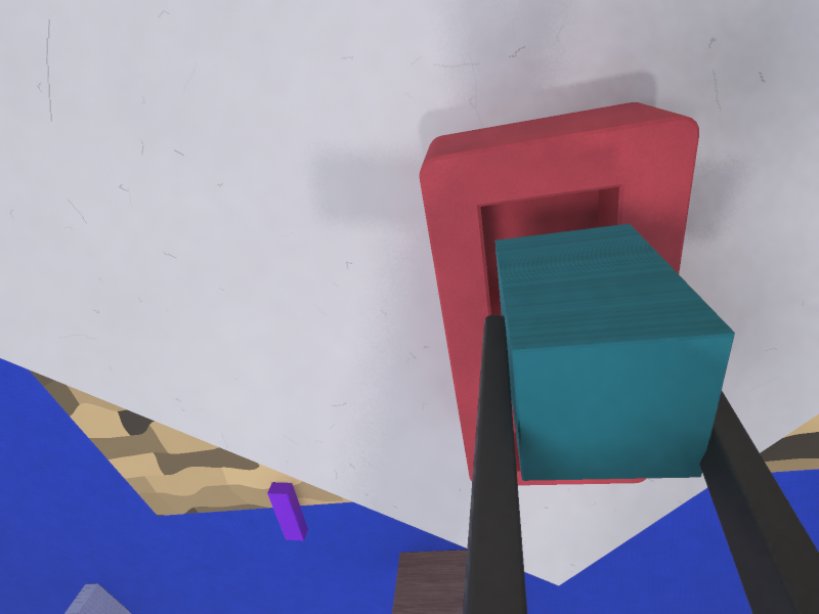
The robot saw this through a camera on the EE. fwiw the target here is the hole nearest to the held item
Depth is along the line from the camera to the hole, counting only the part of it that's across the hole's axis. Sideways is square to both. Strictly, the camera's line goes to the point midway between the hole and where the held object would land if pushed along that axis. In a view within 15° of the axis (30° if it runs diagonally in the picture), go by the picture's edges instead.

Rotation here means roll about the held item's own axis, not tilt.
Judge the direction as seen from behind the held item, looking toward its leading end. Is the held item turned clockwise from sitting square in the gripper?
No

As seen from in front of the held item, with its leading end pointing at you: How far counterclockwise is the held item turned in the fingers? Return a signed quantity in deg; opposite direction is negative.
-10.7
